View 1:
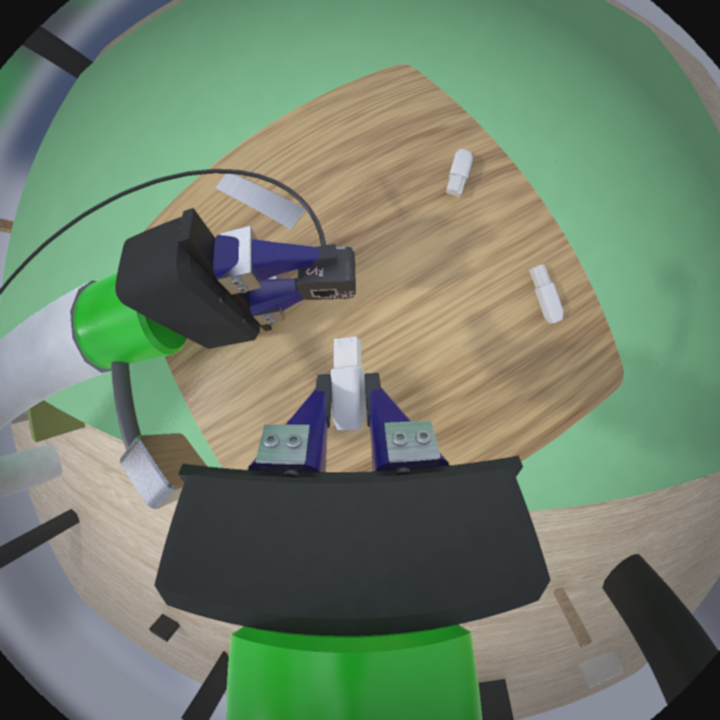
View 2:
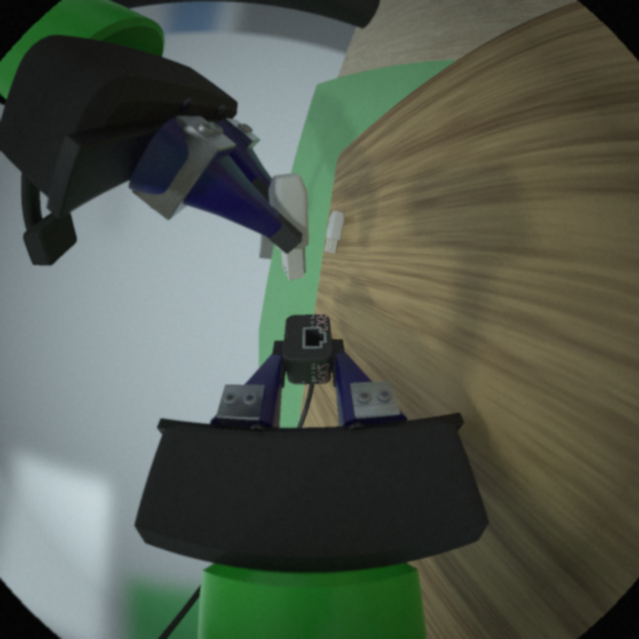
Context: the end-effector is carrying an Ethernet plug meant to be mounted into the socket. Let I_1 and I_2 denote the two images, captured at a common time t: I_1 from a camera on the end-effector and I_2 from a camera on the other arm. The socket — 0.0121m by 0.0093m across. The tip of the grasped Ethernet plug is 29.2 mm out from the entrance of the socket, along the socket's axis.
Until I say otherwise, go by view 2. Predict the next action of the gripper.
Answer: Roll the Ethernet plug 19° clockwise, as seen from its back end. Shift the Ethernet plug 7.2 mm to the right and 13.0 mm toward the viewer. Then push it straight in.
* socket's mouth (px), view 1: (324, 293)
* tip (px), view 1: (347, 339)
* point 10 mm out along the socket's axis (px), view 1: (324, 309)
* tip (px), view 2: (292, 272)
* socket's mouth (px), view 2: (312, 337)
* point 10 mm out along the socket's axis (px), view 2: (311, 322)
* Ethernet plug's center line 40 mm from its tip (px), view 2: (287, 185)
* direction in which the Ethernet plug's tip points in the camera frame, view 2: [0.01, 0.74, 0.67]
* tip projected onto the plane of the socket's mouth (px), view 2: (296, 320)
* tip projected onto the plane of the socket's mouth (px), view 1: (346, 285)
